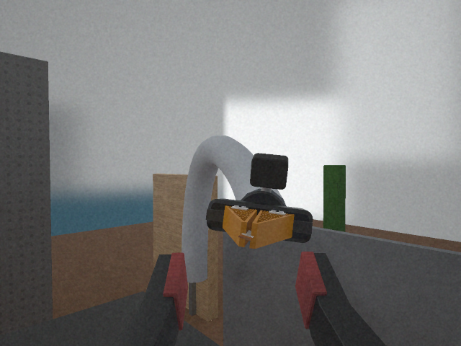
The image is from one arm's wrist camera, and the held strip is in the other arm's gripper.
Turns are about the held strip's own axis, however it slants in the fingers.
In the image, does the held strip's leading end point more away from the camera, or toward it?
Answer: Toward

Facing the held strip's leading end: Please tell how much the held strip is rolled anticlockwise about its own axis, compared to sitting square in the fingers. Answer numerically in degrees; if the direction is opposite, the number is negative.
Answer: -9
